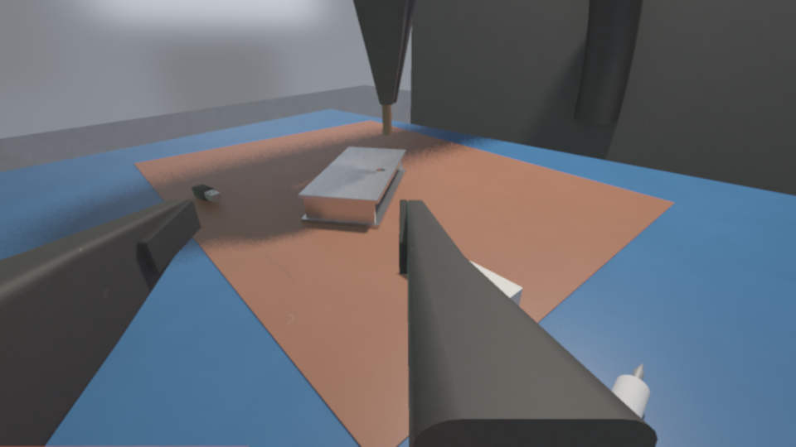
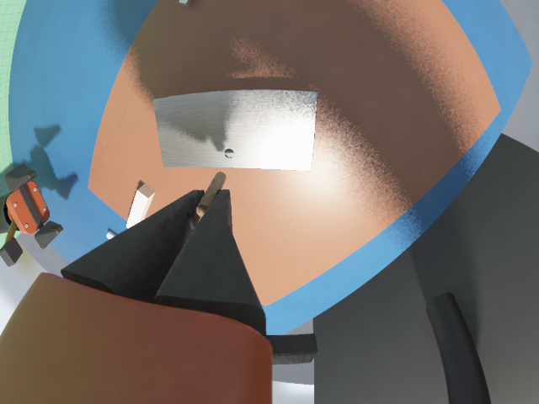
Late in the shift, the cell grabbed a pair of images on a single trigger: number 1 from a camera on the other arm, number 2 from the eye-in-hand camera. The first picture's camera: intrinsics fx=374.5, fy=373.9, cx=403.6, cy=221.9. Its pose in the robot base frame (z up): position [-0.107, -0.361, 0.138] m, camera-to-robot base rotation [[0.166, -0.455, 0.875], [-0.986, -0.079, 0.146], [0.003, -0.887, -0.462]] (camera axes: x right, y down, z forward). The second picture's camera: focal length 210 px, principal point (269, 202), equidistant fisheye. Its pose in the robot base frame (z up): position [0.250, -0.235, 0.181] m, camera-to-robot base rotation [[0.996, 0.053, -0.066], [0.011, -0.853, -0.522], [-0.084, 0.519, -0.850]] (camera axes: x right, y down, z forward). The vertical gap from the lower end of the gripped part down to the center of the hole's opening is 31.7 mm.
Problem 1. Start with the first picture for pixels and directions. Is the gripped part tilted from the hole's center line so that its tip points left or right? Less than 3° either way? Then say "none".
none

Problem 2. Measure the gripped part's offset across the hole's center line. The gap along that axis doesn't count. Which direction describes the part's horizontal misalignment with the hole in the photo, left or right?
Right

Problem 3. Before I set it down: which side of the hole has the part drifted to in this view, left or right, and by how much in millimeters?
Right, 6.7 millimeters

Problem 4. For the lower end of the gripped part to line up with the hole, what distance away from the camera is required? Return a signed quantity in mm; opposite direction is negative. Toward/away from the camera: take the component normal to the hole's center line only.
-0.4

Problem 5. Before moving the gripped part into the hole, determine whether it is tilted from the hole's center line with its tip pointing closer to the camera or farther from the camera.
Closer

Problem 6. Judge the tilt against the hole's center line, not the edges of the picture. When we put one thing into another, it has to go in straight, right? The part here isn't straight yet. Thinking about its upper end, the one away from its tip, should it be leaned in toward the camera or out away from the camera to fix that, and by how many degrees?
In toward the camera, 5 degrees.
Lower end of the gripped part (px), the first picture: (387, 134)
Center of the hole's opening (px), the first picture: (380, 169)
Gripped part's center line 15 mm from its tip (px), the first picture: (386, 116)
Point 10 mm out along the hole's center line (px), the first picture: (380, 159)
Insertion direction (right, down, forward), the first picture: [0.00, 0.89, 0.46]
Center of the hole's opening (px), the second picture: (229, 153)
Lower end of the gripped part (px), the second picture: (220, 177)
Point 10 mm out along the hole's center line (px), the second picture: (225, 157)
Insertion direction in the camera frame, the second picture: [0.08, -0.52, 0.85]
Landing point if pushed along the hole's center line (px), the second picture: (231, 161)
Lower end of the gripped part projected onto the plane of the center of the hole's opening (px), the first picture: (388, 169)

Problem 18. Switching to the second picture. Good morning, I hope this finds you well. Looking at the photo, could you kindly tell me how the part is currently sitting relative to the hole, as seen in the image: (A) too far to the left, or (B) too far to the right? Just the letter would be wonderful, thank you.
B

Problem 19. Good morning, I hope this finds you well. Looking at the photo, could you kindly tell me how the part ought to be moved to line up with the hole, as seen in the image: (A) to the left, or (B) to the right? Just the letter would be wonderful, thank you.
A

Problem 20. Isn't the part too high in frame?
No

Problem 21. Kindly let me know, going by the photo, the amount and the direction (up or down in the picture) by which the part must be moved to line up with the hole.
Up, 6.4 mm
